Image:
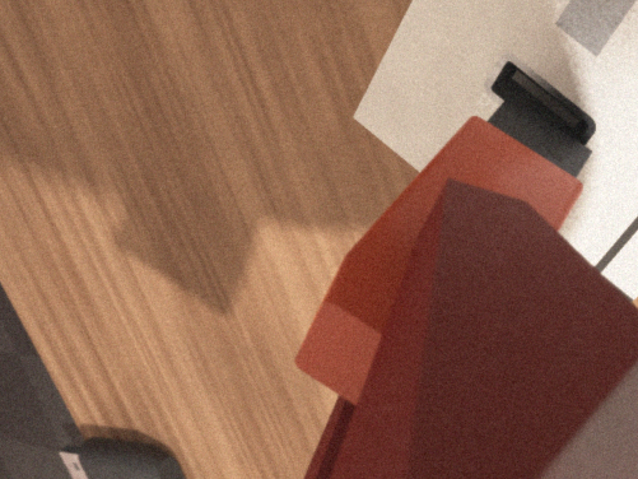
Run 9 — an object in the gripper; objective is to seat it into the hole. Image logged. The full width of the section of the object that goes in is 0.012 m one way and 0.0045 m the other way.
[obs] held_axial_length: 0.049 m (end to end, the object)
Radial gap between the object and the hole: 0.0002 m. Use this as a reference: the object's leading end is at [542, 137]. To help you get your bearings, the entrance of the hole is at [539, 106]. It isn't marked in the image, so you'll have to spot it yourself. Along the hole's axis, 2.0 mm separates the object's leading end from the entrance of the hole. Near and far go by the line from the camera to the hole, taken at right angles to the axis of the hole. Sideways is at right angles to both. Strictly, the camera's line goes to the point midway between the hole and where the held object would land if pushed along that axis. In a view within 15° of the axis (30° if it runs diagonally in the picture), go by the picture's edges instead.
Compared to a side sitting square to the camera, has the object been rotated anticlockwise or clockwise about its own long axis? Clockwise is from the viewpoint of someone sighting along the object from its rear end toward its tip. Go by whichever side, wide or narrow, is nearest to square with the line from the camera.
Anticlockwise
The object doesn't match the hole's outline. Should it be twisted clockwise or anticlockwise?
clockwise
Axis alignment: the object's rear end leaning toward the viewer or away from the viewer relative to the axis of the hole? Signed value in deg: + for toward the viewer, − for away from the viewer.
7
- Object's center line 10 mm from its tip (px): [516, 173]
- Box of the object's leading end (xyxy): [491, 95, 593, 178]
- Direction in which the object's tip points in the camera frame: [0.35, -0.50, 0.79]
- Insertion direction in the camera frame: [0.48, -0.49, 0.73]
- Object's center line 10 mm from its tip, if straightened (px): [504, 173]
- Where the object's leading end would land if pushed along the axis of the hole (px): [549, 130]
